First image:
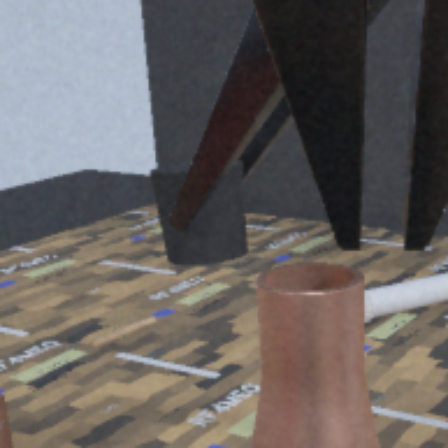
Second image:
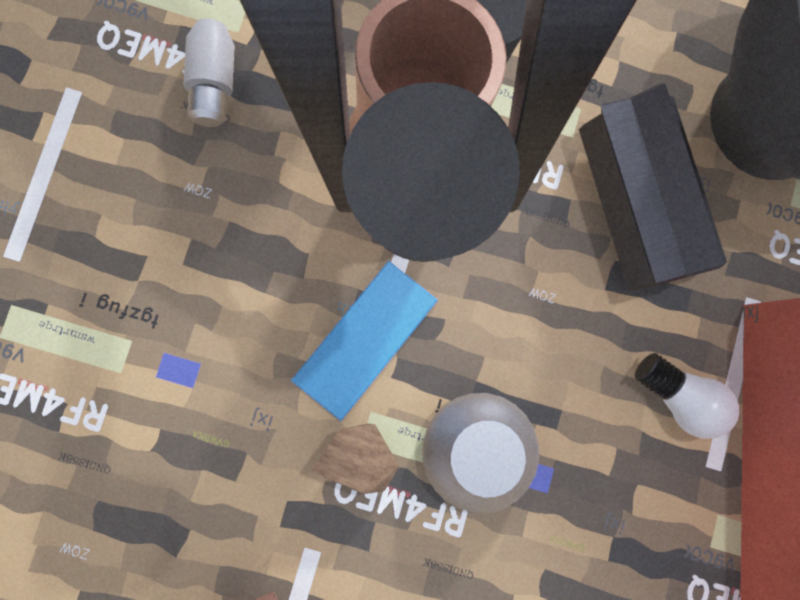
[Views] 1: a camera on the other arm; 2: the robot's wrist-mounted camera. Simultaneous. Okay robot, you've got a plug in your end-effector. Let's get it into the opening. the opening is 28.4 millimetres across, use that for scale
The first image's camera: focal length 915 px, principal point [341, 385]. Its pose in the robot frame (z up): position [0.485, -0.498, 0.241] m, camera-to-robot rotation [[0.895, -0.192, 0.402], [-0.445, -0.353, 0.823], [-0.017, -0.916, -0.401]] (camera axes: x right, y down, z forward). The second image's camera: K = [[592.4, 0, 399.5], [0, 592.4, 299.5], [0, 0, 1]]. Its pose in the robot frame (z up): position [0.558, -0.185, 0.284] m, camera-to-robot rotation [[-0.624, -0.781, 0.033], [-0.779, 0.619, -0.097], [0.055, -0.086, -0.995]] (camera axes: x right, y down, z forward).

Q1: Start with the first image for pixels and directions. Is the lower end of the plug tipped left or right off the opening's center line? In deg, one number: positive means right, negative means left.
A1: +4

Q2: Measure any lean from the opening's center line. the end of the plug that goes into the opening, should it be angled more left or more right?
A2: left

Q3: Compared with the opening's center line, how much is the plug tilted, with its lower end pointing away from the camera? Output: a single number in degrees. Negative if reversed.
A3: -4

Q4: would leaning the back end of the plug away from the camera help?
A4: no

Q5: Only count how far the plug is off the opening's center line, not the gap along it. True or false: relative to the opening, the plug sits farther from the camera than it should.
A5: True
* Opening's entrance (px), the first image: [310, 277]
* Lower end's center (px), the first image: [208, 256]
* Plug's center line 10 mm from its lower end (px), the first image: [204, 226]
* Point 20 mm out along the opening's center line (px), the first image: [308, 215]
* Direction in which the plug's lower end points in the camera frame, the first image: [0.09, 0.94, 0.33]
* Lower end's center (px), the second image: [423, 200]
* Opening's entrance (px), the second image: [431, 55]
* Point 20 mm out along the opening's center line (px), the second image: [442, 4]
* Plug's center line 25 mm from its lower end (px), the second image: [429, 176]
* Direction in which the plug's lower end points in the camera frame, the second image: [0.00, 0.00, 1.00]
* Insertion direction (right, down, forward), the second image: [-0.06, 0.09, 0.99]
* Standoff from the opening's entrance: 0.0048 m
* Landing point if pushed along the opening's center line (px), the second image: [421, 206]
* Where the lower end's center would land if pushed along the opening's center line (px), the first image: [209, 270]
